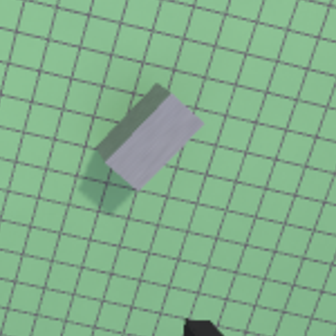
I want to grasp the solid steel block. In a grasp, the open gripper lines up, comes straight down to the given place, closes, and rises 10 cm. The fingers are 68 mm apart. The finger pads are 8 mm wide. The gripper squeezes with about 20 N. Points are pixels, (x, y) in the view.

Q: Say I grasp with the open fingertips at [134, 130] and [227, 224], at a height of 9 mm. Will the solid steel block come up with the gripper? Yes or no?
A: No
